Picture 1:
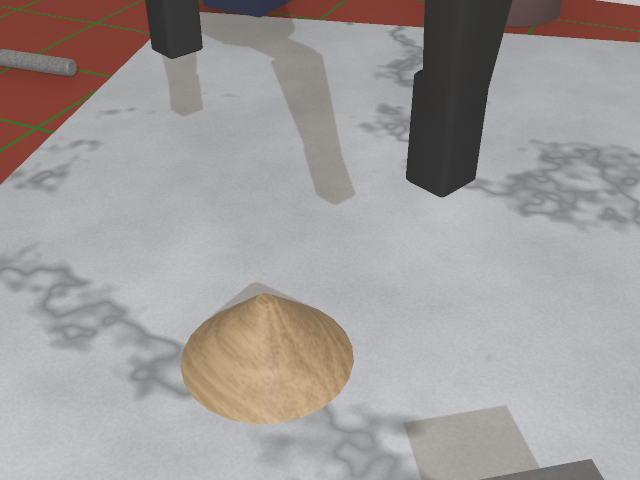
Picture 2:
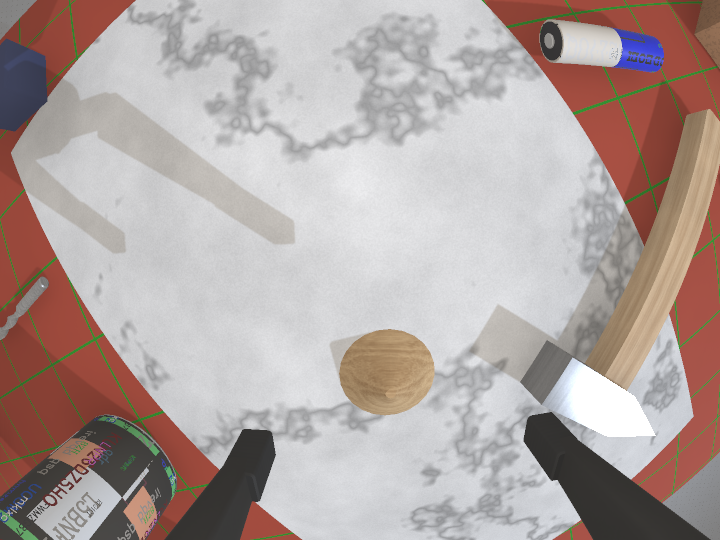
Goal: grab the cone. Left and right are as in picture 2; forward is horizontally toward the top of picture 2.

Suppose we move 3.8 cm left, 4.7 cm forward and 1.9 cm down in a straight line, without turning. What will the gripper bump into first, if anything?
Nothing
